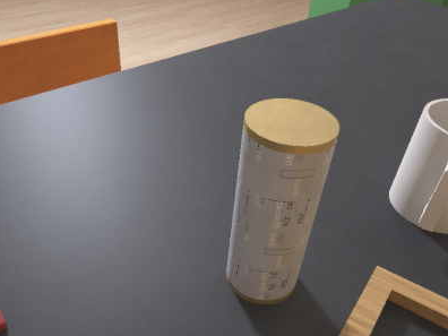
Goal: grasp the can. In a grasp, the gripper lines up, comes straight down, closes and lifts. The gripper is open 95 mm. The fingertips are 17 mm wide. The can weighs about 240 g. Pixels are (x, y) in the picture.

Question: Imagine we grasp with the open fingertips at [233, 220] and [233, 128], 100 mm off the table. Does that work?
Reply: No.
